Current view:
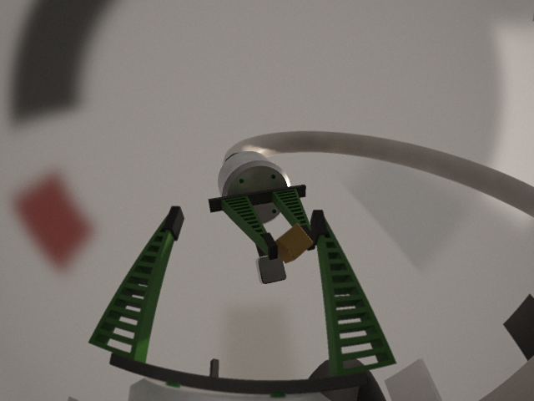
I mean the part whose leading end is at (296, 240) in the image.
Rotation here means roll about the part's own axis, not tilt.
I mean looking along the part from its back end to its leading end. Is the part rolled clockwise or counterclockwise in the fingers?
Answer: clockwise

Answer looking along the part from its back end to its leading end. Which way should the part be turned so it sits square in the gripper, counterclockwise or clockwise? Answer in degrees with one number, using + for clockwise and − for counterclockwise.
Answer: -25

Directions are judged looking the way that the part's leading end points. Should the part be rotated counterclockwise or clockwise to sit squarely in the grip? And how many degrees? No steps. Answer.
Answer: 25 degrees counterclockwise
